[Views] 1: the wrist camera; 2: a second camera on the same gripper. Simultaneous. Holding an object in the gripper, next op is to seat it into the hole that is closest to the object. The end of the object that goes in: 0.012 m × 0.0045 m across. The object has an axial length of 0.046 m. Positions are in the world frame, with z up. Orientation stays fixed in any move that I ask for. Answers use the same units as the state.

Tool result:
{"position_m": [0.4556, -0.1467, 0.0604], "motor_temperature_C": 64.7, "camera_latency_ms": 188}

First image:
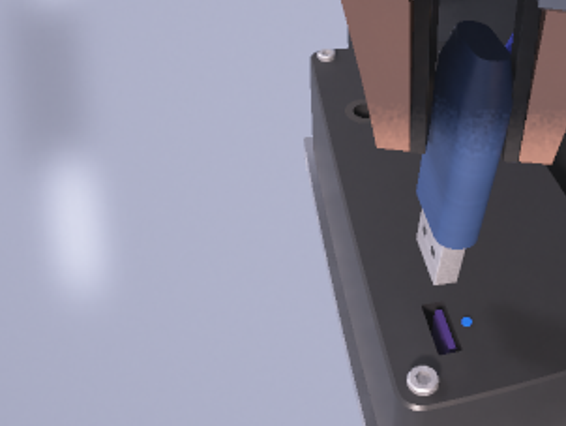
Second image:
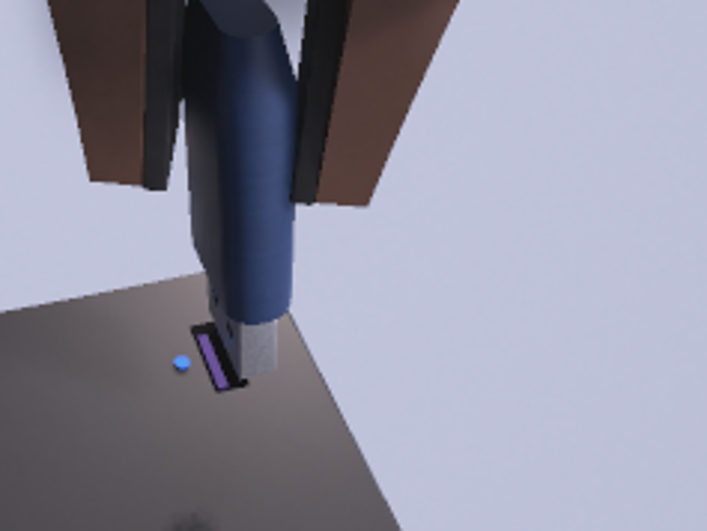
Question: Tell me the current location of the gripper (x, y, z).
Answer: [0.4556, -0.1467, 0.0604]
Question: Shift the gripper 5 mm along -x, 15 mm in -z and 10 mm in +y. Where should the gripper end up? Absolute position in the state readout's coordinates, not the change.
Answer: [0.4506, -0.1367, 0.0454]
